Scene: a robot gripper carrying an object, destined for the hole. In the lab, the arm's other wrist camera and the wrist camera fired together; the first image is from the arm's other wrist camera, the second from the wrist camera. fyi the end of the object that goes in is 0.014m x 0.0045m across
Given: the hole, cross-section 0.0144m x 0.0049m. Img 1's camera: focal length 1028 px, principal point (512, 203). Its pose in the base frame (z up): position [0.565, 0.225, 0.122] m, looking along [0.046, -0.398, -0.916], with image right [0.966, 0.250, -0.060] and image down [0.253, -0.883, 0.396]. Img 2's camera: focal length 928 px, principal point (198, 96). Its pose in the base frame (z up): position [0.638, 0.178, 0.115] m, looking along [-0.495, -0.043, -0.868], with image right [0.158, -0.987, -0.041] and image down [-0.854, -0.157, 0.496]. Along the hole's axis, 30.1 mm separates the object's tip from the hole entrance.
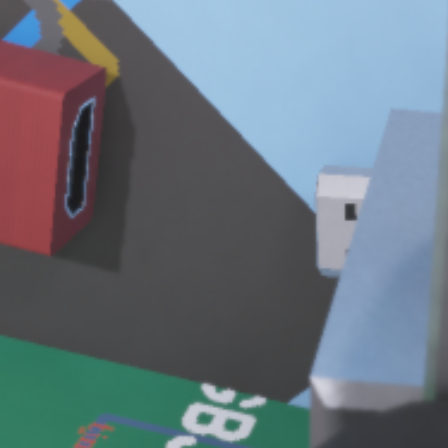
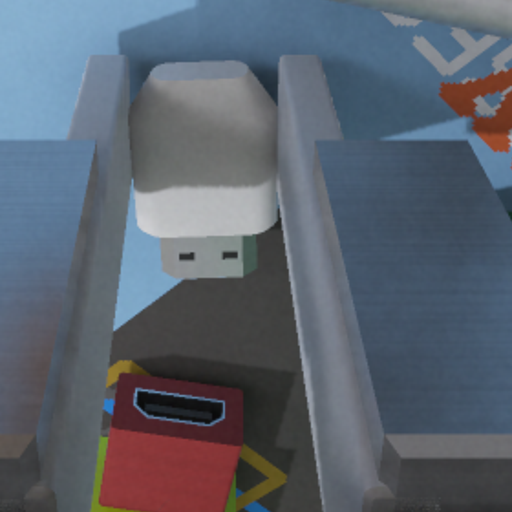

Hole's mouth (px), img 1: (78, 161)
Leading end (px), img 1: (320, 224)
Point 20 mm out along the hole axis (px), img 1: (239, 203)
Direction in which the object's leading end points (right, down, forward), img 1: [-1.00, -0.06, 0.02]
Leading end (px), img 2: (209, 269)
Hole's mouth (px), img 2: (179, 408)
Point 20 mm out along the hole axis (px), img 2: (198, 318)
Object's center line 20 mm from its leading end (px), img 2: (204, 155)
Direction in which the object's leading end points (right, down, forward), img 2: [0.04, 0.88, 0.48]
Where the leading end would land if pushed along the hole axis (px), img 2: (179, 408)
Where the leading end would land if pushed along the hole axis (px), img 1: (78, 161)

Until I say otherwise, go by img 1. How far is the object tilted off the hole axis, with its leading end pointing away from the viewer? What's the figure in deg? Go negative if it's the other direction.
5

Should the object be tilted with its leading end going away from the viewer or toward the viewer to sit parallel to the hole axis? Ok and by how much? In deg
5° toward

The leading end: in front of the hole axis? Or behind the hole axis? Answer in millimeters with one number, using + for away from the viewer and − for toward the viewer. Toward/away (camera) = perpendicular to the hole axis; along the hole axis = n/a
0

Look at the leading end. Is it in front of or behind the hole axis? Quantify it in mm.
0 mm

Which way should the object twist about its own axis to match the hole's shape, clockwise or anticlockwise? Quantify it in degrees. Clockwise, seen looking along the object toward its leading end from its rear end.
2° clockwise

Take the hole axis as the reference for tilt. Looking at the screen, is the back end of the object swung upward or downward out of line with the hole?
upward
